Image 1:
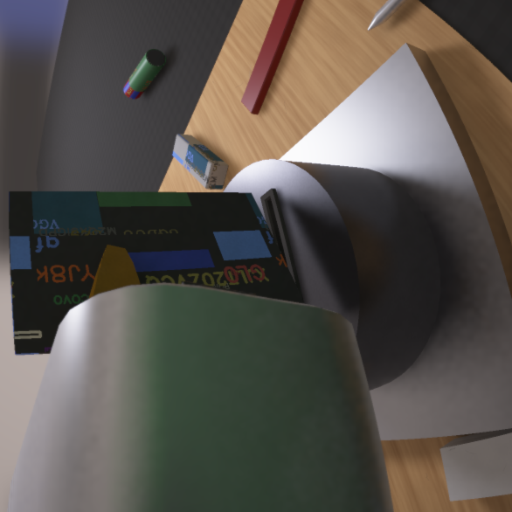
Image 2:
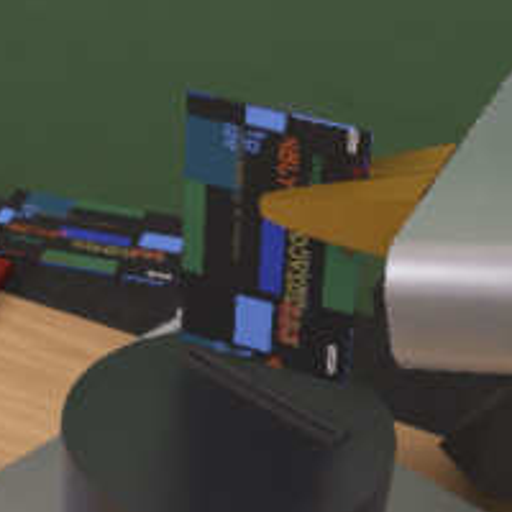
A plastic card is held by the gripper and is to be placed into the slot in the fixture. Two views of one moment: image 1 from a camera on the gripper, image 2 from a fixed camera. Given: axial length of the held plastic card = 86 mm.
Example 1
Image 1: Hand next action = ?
Swing the plastic card's rear end 3° nearer to the camera, pivoting on its tip. Twist it 18° clockwise, as seen from its rear end. Move the plastic card 7.1 mm toward the bottom of the picture and 4.2 mm further from the camera. Then push it straight in.
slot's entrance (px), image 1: (285, 271)
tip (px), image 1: (279, 251)
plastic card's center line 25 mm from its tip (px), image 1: (213, 255)
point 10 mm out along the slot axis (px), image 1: (262, 273)
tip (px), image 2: (261, 361)
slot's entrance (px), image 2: (262, 391)
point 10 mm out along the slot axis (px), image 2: (265, 364)
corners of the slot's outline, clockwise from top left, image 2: (191, 354), (196, 351), (338, 430), (332, 434)
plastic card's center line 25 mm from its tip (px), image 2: (266, 294)
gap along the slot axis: 5.2 mm
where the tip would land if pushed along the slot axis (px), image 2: (260, 375)
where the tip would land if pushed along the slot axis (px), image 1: (291, 250)
